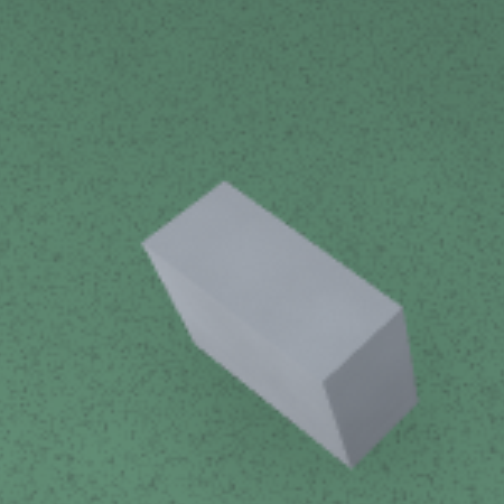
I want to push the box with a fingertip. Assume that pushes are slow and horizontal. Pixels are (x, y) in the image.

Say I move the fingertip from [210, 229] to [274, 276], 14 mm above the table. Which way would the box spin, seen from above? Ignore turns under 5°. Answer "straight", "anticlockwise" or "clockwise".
clockwise
